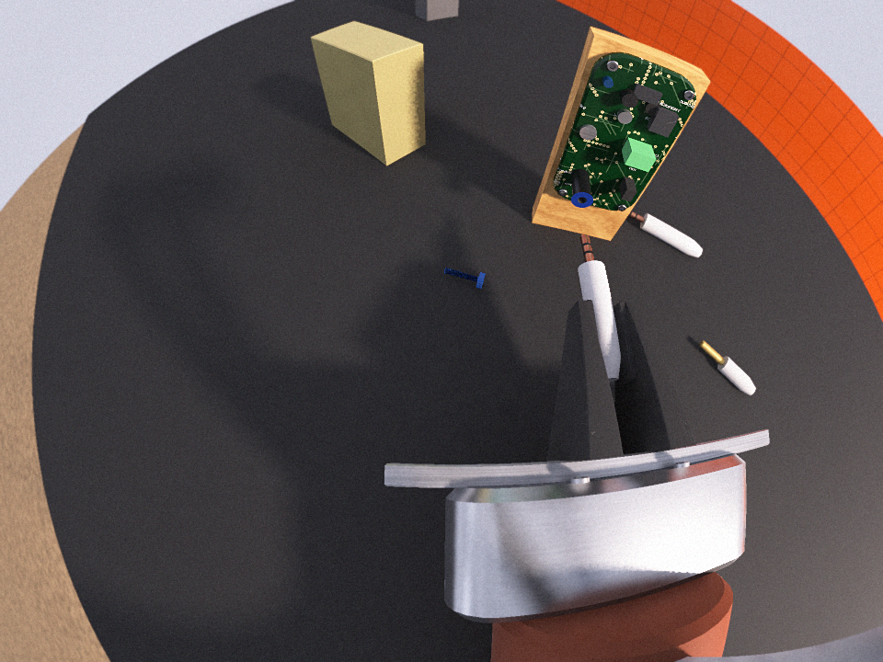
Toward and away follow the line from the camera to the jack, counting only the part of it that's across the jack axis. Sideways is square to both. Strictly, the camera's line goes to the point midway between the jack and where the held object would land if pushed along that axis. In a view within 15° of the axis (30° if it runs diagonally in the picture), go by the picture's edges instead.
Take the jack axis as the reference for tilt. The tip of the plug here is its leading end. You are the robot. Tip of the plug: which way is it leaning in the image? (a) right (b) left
b
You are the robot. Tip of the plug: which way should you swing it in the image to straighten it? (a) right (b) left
a
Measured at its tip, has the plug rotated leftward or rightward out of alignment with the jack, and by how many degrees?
Leftward, 8.6°
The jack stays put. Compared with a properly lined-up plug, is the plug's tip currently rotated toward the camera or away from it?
The tip is rotated 3.9° toward the camera.
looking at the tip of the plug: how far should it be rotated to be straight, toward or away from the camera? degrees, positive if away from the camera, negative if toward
+3.9°
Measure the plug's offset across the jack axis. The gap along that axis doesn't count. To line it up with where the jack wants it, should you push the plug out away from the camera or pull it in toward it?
Pull in
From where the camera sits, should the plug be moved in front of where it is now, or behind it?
in front
